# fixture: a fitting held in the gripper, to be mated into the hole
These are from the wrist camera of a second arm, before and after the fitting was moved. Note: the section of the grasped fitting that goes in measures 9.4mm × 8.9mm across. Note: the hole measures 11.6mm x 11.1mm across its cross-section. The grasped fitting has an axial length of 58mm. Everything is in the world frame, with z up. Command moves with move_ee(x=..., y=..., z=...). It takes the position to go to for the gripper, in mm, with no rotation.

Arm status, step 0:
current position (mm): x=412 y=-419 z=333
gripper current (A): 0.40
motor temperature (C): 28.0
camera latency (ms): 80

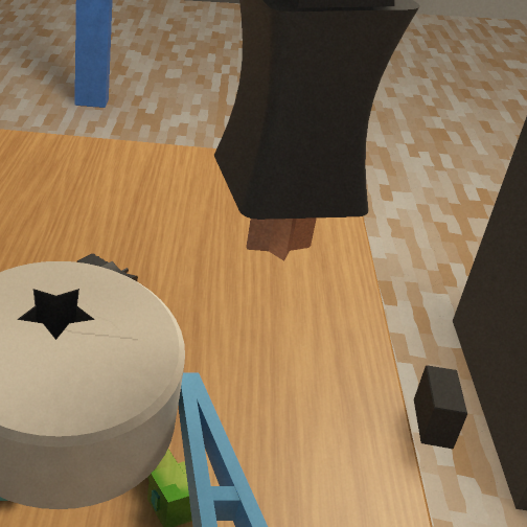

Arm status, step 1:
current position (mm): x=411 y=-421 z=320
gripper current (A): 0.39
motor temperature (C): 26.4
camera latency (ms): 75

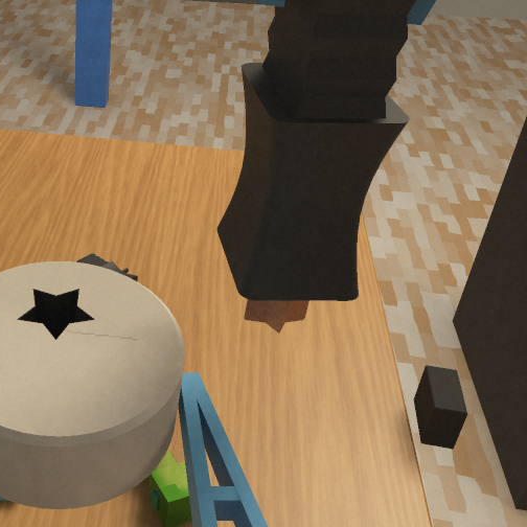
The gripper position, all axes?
x=411 y=-421 z=320
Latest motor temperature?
26.4 C
